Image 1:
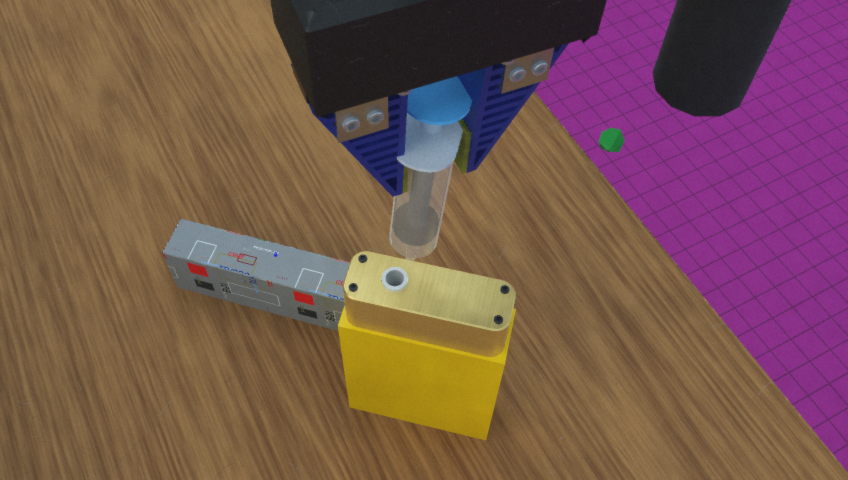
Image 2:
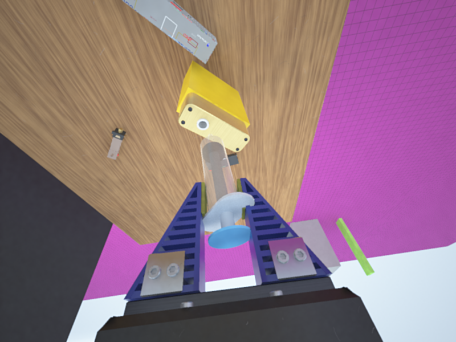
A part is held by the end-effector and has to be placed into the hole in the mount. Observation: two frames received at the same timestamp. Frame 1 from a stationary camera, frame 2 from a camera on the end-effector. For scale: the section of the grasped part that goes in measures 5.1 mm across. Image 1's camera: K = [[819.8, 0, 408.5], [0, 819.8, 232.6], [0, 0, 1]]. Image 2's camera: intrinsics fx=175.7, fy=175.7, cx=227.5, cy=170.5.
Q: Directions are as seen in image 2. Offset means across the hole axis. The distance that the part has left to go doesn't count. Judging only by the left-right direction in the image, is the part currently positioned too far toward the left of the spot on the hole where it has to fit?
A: No
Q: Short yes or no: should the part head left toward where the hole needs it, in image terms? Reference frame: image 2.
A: Yes
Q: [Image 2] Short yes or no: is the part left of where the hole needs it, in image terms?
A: No
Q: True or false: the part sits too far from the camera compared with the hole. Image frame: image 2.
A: True
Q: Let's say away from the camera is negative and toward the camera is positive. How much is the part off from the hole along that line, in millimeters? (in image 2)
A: -1.5 mm
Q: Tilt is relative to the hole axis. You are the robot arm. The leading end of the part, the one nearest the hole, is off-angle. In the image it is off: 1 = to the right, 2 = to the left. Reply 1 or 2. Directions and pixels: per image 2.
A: 2
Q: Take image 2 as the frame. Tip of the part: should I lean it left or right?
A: Right.
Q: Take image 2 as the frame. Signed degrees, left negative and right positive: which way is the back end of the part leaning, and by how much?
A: +5°
